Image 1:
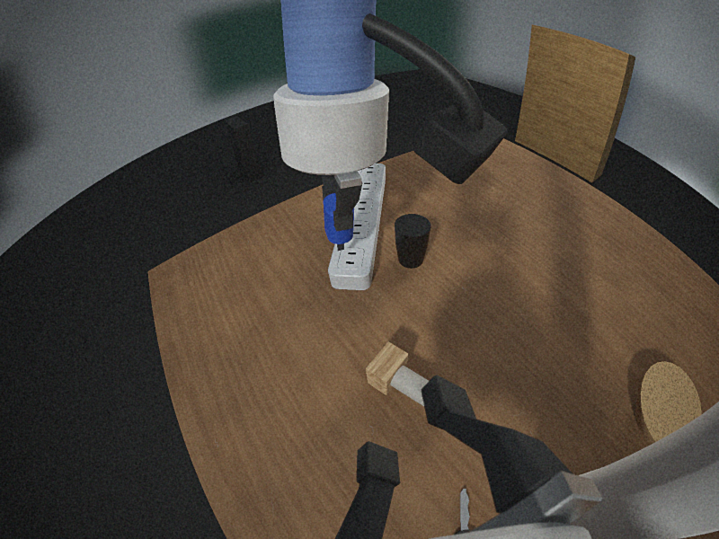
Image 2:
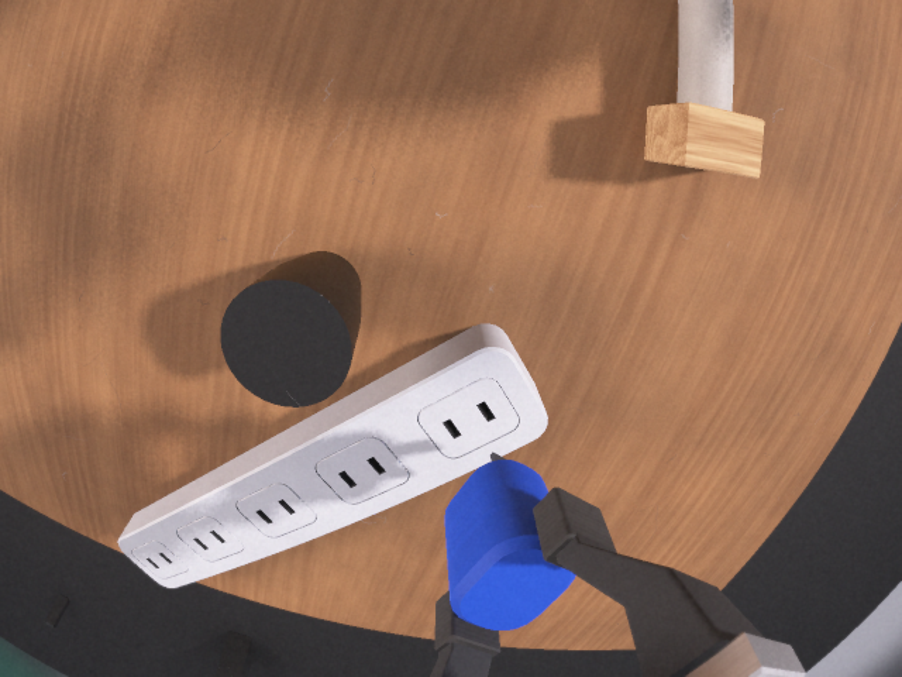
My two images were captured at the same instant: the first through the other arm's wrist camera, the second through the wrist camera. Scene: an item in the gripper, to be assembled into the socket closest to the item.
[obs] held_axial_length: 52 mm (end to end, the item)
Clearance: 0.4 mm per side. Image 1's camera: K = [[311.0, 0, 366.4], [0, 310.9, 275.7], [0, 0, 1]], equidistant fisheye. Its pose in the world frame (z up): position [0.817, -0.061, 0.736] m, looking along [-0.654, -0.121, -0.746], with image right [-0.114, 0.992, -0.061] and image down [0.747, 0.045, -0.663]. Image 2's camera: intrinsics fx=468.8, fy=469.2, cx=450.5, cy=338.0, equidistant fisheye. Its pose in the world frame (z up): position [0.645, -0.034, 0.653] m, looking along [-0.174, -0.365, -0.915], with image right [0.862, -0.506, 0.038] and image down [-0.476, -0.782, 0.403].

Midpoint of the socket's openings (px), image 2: x=469, y=420
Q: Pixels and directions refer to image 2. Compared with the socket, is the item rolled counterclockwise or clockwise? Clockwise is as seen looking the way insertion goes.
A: Counterclockwise
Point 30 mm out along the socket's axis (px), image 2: x=476, y=481
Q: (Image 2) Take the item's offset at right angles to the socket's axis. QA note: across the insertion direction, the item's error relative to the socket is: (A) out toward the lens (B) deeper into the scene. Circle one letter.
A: B
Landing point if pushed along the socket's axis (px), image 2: x=482, y=441
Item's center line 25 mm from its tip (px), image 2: x=498, y=521
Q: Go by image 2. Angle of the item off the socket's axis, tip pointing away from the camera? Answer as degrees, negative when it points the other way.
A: 9
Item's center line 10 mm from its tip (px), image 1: x=338, y=237
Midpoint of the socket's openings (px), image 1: x=351, y=258
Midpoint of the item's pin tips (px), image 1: x=338, y=244
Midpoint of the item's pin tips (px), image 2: x=487, y=473
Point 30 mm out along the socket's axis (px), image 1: x=347, y=234
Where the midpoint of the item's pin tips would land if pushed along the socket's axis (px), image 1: x=341, y=257
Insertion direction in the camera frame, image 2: [-0.04, -0.40, 0.91]
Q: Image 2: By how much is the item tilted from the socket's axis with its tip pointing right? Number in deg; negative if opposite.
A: -2
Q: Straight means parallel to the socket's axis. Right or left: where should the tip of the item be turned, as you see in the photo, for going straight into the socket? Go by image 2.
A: right
